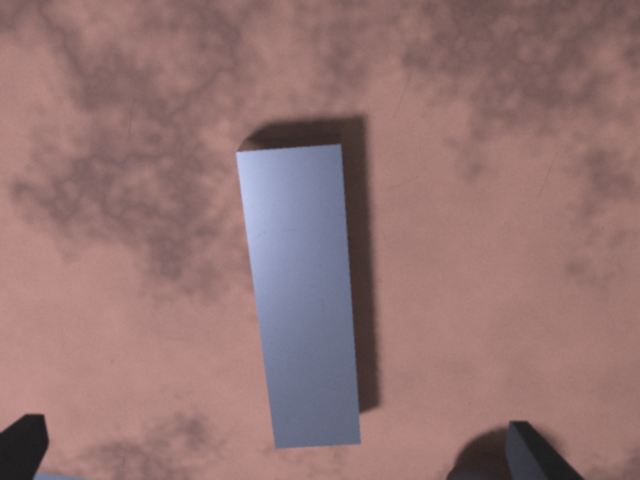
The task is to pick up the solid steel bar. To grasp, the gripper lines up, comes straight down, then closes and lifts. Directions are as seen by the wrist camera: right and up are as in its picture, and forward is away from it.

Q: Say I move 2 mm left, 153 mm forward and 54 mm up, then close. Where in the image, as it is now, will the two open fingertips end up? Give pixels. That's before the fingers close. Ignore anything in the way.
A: [198, 196] and [395, 198]

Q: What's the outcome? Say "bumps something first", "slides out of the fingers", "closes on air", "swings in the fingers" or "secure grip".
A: swings in the fingers

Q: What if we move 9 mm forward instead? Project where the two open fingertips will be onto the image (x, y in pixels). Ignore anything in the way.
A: [67, 412] and [493, 418]

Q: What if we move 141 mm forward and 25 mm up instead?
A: [197, 265] and [403, 267]
